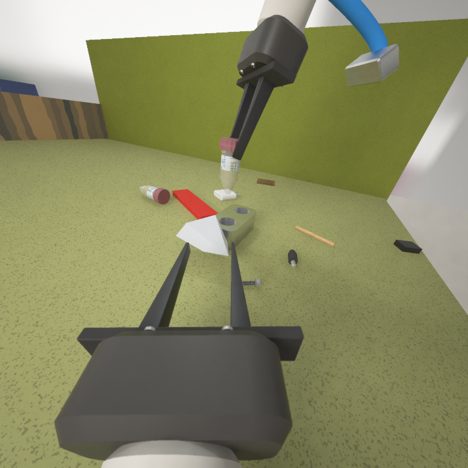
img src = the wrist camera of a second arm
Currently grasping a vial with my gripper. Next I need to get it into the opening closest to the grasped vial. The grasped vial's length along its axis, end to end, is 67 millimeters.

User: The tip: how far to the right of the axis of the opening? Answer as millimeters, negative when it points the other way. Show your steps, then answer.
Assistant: Tip at (227,193), opening at (227,221)
Gap along the axis ≈ 37.0 mm
Pushed straight in, it lands at (225,217)
Its miss has a component of 2.3 px to the left
Scale that way ≈ 0.69 px/mm
Offset = 2.3 / 0.69 = 3.3 mm
Answer: -3.3

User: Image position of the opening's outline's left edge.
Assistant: (218,220)

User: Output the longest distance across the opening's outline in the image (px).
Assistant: 18

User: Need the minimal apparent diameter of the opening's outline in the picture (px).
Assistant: 8

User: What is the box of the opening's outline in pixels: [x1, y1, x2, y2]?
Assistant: [218, 217, 236, 225]

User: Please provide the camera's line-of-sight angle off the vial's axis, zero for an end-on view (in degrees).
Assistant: 70

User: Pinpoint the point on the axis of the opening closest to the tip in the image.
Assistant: (229,196)

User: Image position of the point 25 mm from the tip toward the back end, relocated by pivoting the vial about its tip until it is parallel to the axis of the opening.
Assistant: (229,175)
